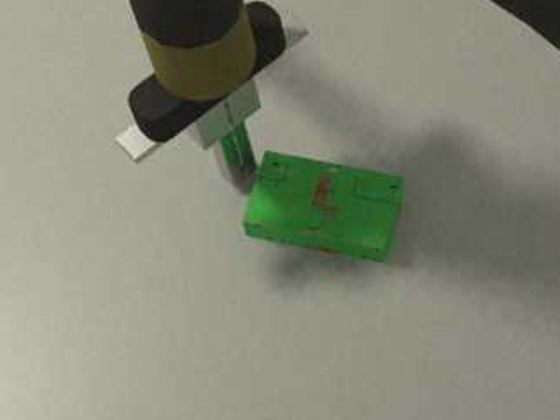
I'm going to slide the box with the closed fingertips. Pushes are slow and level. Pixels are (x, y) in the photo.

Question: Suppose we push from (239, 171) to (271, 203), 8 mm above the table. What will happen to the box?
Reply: It slides, and turns counterclockwise by about 10° (seen from above).
